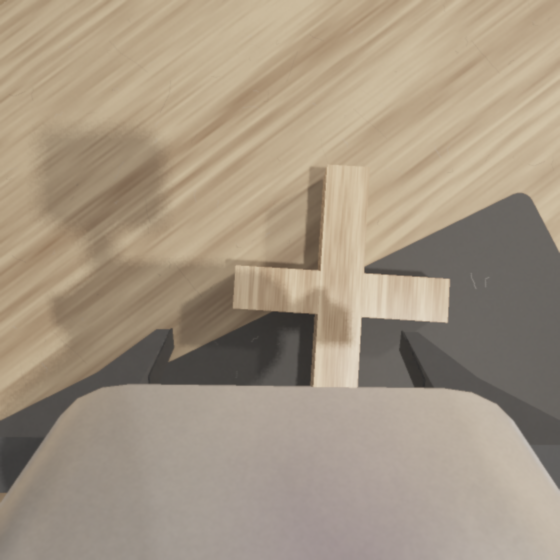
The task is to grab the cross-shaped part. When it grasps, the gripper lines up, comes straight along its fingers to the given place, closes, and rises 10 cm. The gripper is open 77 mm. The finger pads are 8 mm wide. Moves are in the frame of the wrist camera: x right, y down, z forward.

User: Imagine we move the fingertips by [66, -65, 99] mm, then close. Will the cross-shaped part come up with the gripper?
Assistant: No.

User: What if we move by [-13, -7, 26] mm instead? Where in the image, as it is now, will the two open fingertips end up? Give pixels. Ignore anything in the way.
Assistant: [154, 311] and [350, 313]

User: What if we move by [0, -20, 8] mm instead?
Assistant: [178, 278] and [394, 280]

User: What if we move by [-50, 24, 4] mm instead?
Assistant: [34, 406] and [254, 409]

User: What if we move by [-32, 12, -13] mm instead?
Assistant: [62, 380] and [307, 383]

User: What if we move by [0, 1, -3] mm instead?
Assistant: [171, 341] and [402, 343]

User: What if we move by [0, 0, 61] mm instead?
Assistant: [202, 322] and [367, 324]

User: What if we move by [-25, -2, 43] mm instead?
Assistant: [138, 321] and [316, 323]

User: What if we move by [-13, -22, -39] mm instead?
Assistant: [90, 270] and [386, 273]
